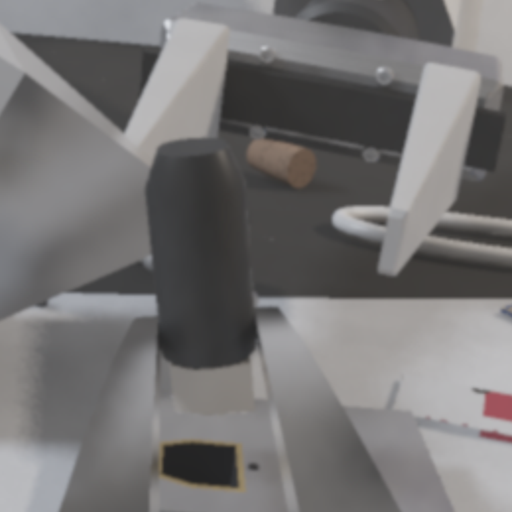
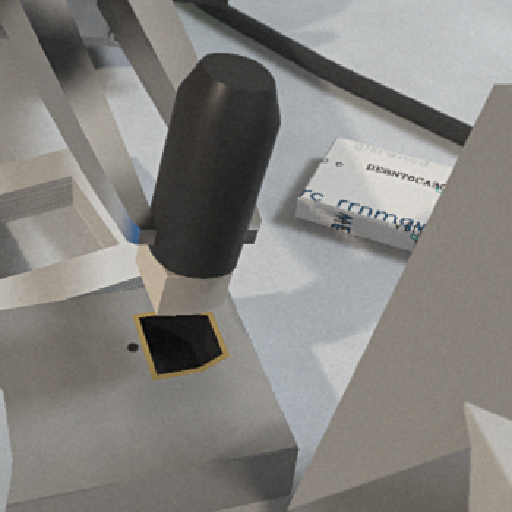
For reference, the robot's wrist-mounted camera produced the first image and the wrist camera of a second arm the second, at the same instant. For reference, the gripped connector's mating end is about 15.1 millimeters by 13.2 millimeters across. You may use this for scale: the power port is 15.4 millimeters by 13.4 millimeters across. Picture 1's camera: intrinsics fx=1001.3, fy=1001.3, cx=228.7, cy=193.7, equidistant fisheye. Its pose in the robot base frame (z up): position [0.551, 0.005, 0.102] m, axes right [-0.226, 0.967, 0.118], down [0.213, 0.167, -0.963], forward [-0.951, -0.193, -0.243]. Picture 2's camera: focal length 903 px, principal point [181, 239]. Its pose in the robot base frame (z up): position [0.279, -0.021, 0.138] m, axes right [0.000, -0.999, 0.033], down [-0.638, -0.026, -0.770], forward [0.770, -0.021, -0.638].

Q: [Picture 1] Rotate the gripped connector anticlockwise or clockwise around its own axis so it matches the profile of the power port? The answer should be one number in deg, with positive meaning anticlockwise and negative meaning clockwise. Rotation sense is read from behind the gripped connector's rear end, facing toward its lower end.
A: -1.5
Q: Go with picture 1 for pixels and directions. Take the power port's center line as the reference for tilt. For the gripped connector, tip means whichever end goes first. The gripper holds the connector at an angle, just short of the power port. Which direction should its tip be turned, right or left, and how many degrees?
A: Left, 10.8 degrees
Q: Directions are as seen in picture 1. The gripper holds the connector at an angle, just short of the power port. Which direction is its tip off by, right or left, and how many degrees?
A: Right, 10.8 degrees
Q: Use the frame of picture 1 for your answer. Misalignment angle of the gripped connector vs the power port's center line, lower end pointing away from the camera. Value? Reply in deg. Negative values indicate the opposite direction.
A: 2.0
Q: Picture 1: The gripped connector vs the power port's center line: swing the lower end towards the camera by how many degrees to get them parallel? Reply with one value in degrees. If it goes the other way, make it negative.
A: 2.0
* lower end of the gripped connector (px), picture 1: [212, 394]
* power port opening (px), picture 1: [199, 463]
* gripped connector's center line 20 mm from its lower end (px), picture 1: [203, 285]
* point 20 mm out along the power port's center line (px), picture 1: [212, 360]
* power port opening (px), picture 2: [181, 339]
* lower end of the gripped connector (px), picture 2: [179, 287]
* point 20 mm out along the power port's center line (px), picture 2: [185, 260]
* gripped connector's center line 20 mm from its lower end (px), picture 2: [204, 196]
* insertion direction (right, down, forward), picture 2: [-0.03, 0.77, 0.64]
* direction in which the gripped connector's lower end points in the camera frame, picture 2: [-0.21, 0.80, 0.57]
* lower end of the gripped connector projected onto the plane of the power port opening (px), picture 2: [177, 340]
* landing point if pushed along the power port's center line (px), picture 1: [204, 463]
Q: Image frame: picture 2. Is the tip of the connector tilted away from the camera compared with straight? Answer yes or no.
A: no
